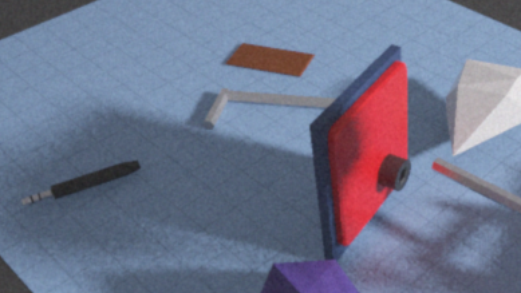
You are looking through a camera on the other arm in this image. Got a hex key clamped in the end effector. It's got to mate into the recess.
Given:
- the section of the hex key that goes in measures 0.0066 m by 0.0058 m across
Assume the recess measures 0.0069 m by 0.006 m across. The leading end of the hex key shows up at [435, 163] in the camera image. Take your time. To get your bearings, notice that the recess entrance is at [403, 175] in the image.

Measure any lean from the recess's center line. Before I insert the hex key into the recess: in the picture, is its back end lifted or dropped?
Dropped

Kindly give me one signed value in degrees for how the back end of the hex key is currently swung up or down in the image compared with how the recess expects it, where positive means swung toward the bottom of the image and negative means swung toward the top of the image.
+6°

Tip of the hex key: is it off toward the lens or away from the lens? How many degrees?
Away from the lens, 6°

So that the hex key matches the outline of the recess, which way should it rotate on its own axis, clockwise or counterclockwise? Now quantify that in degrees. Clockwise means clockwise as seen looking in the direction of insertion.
Can't tell exactly from this view: somewhere between 25° clockwise and 16° counterclockwise. I'd look again from closer, or from another side.

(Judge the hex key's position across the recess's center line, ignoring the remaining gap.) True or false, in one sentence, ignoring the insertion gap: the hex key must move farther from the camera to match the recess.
False, it must not move farther from the camera.

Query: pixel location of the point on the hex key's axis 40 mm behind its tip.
[514, 203]

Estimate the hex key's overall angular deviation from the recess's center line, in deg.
9°
